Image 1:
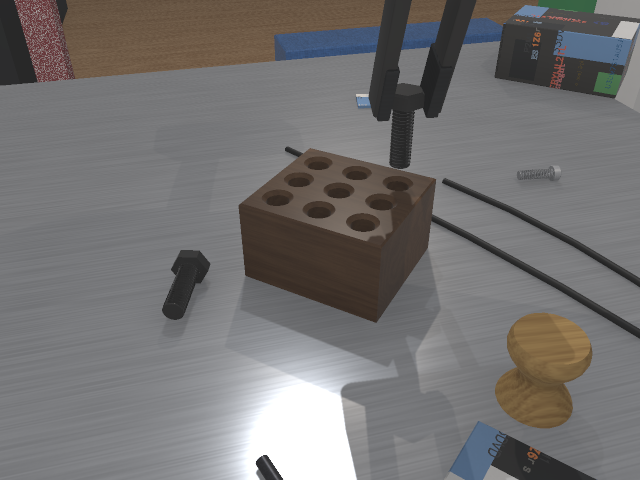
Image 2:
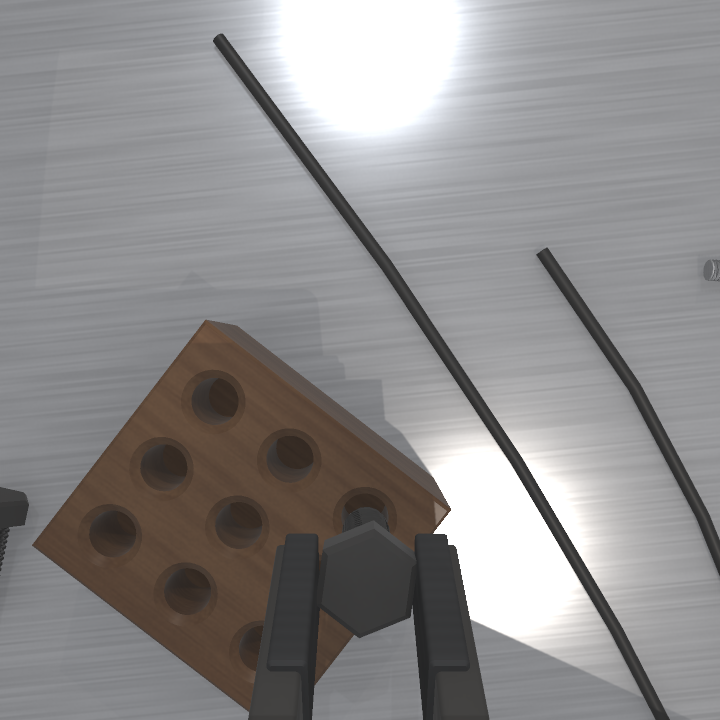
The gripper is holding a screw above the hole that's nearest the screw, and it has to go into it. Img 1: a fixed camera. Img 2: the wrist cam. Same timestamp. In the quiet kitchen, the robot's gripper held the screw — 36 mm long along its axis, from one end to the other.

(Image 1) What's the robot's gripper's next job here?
It's lined up and straight, so push it straight in.
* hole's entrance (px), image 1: (397, 183)
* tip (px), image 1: (399, 164)
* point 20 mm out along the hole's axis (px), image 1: (400, 144)
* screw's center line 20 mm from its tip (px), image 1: (402, 124)
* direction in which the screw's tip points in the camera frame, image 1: [0.01, 0.82, 0.57]
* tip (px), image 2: (365, 529)
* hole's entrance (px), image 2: (364, 519)
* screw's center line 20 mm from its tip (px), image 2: (366, 556)
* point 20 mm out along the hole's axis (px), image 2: (365, 543)
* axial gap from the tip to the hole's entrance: 10.0 mm
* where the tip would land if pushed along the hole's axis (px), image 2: (365, 518)
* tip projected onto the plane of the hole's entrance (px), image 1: (398, 183)
